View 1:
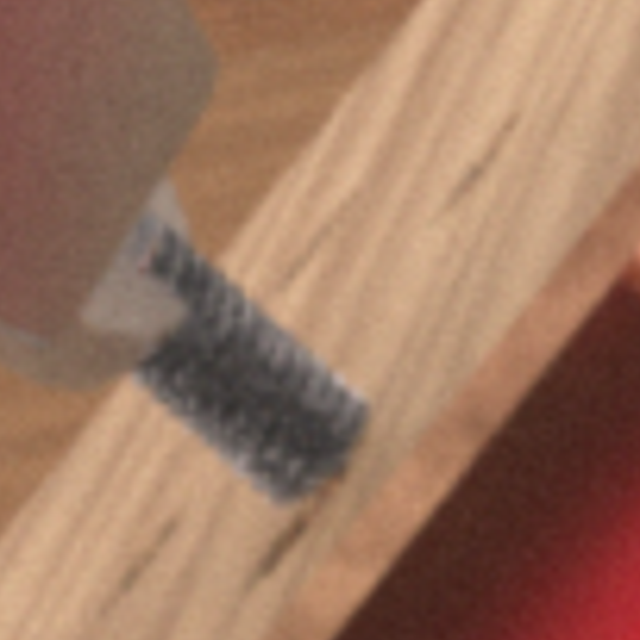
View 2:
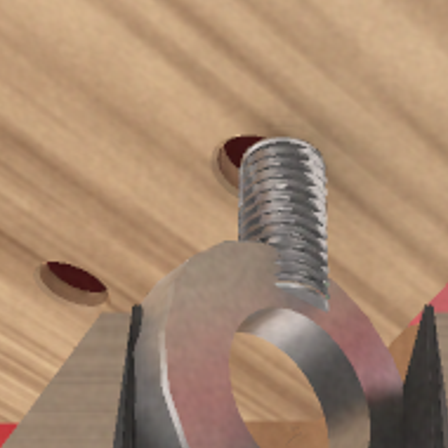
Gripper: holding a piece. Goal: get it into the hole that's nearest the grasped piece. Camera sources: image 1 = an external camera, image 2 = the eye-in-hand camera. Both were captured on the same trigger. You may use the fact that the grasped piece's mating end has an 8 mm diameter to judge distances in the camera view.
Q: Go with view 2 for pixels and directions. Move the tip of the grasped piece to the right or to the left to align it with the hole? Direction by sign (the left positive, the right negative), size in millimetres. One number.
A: 1.7
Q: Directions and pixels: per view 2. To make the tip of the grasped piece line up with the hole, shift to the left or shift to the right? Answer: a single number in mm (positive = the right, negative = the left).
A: -1.7
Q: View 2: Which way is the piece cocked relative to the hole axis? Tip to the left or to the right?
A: left
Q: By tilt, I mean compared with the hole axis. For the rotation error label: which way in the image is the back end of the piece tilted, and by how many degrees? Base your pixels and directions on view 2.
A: Right, 14°
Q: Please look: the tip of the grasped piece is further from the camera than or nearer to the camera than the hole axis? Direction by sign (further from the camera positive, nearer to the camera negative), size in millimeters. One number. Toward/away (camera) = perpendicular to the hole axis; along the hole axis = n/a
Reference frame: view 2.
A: -3.9
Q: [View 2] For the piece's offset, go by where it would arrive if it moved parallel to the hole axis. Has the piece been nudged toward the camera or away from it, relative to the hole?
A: Toward it
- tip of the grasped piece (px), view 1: [323, 455]
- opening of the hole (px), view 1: [296, 525]
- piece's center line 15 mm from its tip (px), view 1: [125, 281]
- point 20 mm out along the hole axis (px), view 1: [6, 304]
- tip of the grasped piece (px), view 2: [282, 164]
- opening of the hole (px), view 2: [260, 173]
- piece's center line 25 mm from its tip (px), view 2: [282, 403]
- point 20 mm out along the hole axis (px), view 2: [199, 344]
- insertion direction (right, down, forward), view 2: [0.25, -0.82, 0.51]
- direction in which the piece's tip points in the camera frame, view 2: [0.00, -0.85, 0.53]
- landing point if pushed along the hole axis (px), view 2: [286, 153]
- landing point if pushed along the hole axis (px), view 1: [343, 470]
